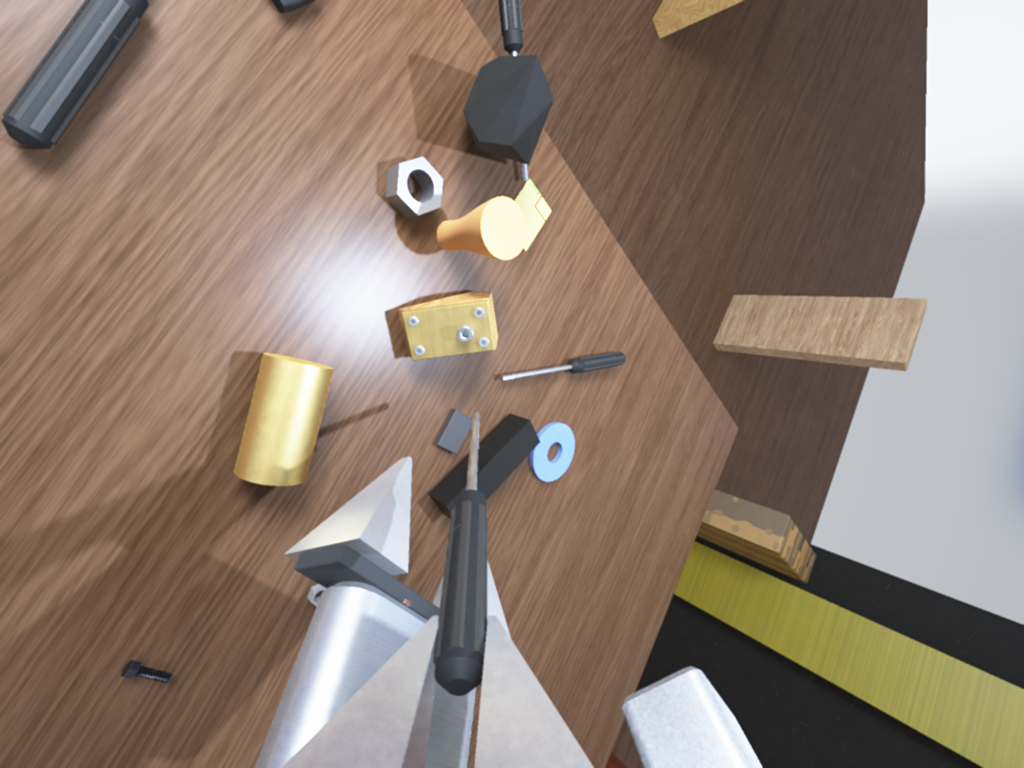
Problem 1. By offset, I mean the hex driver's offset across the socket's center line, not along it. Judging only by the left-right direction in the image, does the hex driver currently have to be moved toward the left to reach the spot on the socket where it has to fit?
Yes
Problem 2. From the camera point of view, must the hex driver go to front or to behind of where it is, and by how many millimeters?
To front, 33.7 mm
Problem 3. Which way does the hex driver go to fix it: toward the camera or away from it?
Toward the camera, 33.7 mm.
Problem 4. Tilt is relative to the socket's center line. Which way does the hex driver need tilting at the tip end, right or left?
Right
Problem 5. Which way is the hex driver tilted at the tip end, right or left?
Left
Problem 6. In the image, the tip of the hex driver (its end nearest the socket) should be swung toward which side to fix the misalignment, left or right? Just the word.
right
